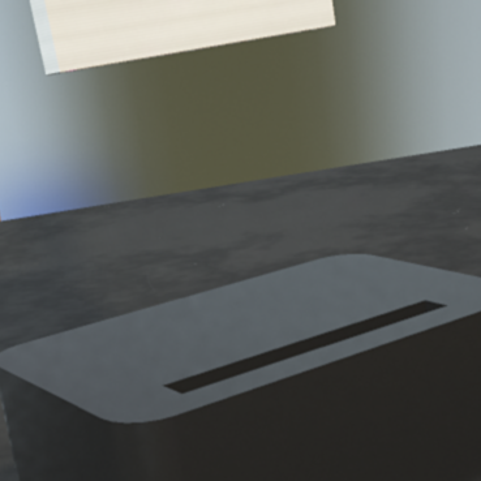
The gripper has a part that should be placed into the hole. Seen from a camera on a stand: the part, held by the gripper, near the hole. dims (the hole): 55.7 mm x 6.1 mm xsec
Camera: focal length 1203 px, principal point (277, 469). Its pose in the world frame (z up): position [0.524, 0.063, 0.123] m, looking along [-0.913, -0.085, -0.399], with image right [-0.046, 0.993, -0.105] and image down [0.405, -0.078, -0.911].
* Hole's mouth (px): (313, 343)
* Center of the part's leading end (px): (198, 49)
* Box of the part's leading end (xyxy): [46, 25, 335, 75]
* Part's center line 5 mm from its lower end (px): (193, 18)
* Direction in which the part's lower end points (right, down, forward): [0.17, 0.93, 0.33]
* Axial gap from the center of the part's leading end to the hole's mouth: 46.6 mm
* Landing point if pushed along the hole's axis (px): (231, 310)
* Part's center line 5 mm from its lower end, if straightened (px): (194, 18)
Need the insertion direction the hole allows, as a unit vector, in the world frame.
[0.00, 0.00, -1.00]
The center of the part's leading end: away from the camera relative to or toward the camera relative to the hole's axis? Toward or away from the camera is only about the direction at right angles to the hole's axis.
Away
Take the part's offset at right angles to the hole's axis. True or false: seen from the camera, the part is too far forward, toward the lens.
False
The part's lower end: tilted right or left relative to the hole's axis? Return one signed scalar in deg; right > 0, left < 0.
3
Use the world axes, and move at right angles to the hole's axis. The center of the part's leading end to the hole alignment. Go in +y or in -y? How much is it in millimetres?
+y, 15.8 mm
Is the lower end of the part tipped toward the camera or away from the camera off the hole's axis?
Toward
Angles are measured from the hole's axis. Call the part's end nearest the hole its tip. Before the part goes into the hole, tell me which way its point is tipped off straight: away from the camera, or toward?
Toward
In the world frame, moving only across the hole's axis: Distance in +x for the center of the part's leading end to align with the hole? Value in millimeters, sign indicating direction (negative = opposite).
23.9
